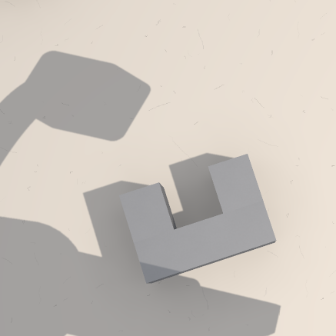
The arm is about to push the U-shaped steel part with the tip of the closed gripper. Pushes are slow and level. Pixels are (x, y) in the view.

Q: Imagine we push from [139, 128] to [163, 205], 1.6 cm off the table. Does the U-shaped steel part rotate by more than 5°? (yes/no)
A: yes
